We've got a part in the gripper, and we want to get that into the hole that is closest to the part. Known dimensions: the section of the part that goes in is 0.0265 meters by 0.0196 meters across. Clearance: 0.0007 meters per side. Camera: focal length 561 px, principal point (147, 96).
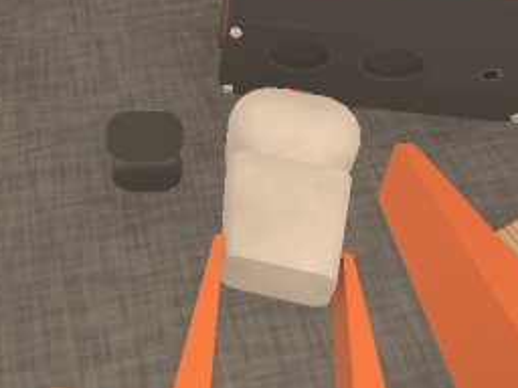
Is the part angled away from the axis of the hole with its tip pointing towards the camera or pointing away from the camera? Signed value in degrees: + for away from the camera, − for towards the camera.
12

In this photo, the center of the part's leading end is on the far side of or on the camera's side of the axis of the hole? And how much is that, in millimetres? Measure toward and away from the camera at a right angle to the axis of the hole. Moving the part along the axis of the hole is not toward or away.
0.7 mm to the far side

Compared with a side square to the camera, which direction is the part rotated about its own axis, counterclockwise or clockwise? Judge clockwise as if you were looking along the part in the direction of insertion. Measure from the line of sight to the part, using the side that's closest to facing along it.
Clockwise
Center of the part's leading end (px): (293, 104)
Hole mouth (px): (298, 56)
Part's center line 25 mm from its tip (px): (289, 146)
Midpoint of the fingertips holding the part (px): (279, 252)
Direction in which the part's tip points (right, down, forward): [0.25, -0.67, 0.70]
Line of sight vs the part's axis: 43°
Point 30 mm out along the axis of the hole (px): (298, 110)
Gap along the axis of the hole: 26.6 mm
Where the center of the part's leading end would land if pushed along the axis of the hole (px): (293, 57)
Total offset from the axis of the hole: 2.3 mm
